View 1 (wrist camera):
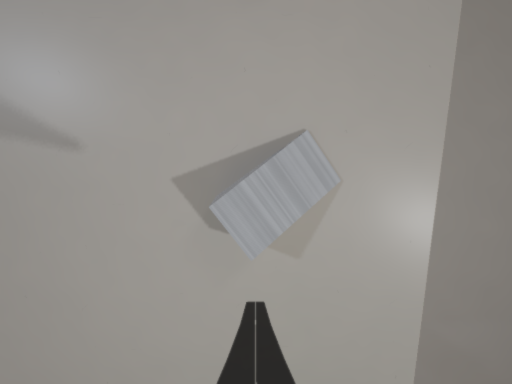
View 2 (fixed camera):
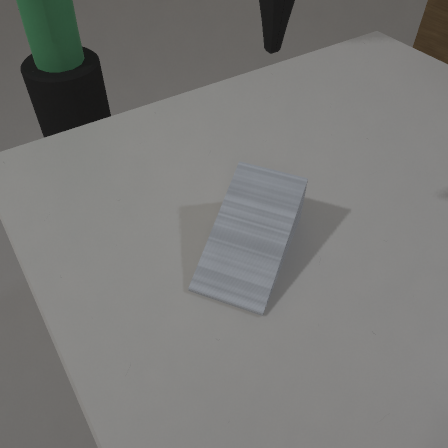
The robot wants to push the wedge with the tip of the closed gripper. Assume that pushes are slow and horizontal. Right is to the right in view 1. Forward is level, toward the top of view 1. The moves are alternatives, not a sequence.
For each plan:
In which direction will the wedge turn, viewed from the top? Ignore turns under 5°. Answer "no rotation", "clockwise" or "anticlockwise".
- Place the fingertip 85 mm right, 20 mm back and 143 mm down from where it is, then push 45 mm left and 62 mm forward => anticlockwise
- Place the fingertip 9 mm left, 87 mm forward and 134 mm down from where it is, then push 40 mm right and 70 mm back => clockwise
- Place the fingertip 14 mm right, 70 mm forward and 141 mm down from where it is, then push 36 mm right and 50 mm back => clockwise
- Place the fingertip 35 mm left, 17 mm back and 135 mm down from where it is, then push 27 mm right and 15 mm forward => no rotation
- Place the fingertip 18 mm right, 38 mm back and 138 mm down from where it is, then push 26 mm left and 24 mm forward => clockwise
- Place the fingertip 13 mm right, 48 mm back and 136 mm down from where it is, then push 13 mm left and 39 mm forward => clockwise
